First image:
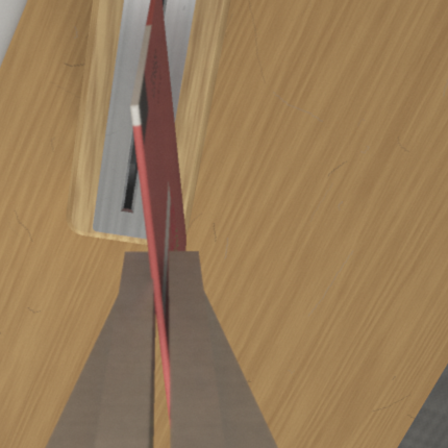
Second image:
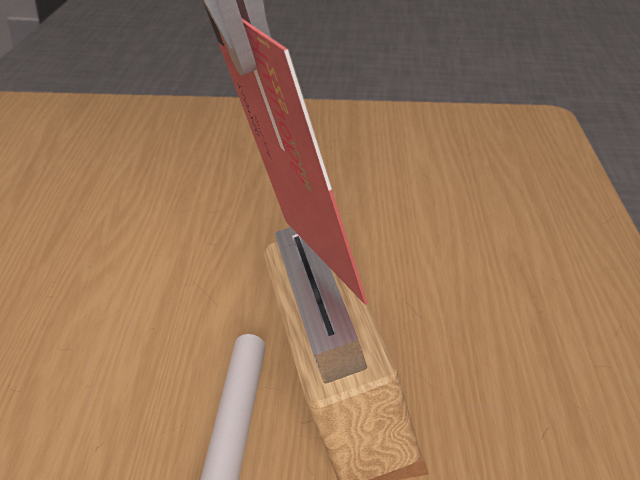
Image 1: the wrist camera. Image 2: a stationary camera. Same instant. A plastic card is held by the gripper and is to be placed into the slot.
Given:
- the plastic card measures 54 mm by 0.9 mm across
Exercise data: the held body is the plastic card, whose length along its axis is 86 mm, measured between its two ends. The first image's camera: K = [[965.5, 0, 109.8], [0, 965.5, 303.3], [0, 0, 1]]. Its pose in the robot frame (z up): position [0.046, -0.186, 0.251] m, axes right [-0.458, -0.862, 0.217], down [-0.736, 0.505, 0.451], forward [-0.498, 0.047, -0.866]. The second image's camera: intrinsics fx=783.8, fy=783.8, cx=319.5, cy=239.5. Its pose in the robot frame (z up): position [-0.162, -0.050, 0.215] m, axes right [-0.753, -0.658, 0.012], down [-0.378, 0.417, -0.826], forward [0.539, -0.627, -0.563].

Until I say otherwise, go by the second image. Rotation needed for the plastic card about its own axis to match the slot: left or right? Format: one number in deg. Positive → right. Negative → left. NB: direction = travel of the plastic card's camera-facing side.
-15
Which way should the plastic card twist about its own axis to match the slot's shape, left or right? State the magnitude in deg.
15 deg left
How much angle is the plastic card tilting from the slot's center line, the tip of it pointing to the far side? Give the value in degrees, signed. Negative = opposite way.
3
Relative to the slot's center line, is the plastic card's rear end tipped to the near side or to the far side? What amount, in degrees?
3 deg to the near side
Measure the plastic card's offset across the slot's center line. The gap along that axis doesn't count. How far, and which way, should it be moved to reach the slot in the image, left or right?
5.8 mm left
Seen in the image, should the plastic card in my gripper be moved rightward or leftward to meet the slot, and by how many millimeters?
Leftward, 5.8 mm
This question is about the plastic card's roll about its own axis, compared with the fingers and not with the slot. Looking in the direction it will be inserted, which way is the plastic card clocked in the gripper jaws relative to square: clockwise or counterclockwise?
Counterclockwise
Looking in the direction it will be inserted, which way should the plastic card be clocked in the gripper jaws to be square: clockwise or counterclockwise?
Clockwise
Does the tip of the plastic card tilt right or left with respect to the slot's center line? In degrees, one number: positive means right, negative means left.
1
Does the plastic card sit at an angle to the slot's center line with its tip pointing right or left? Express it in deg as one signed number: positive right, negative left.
1
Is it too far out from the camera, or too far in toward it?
Too far in toward the camera, 2.4 mm.
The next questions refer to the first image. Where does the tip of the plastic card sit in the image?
(171, 113)
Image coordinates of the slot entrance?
(146, 87)
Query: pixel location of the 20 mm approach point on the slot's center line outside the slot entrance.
(144, 110)
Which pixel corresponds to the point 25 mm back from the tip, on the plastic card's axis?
(169, 154)
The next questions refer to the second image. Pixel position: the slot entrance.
(312, 280)
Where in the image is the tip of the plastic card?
(323, 259)
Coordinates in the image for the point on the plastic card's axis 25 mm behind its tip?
(303, 200)
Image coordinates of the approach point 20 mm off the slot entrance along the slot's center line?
(295, 234)
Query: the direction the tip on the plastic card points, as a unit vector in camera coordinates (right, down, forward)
[0.25, 0.73, 0.63]
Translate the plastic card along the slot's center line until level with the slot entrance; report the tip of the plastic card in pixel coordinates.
(330, 279)
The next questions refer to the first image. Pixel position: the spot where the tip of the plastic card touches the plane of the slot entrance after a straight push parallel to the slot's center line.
(171, 103)
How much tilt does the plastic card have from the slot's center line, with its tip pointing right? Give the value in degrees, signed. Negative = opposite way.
1
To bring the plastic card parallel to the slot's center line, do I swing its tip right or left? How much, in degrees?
1 deg left
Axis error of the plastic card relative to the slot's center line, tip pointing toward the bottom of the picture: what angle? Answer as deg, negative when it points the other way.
-3
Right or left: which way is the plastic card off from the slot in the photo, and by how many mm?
Right, 5.3 mm
